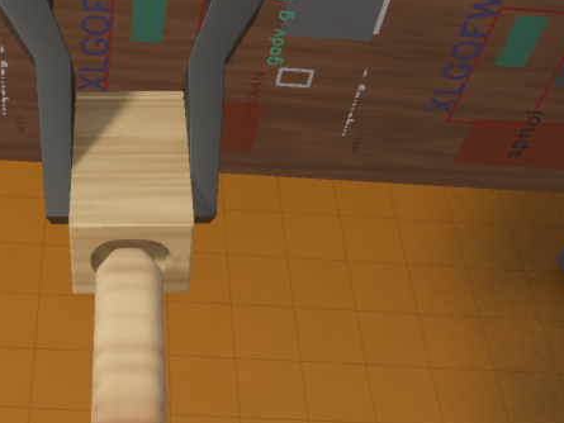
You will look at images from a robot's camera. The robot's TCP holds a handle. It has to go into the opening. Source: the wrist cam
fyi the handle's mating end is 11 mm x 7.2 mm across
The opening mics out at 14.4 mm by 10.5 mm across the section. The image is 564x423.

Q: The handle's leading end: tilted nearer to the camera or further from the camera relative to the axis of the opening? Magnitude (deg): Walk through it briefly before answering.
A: If it were straight, the handle would be seen about 45° from end-on
It's seen about 46° from end-on
Its tail end leans 46 - 45 = 1° further from the camera, so its leading end points nearer to the camera
Answer: Nearer, 1°
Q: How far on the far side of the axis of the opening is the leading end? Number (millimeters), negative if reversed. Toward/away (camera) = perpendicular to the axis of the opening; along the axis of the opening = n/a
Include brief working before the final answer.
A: Leading end at [129, 257], opening at [131, 261]
Gap along the axis ≈ 3.3 mm
Pushed straight in, it lands at [129, 243]
Its miss has a component of 17.5 px nearer to the camera
Scale that way ≈ 4.08 px/mm
Offset = 17.5 / 4.08 = 4.3 mm
Answer: -4.3
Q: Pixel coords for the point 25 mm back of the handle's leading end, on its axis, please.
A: [129, 377]
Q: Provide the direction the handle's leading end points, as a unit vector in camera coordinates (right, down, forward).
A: [0.00, -0.72, 0.69]
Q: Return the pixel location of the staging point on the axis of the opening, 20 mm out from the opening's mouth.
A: [132, 350]
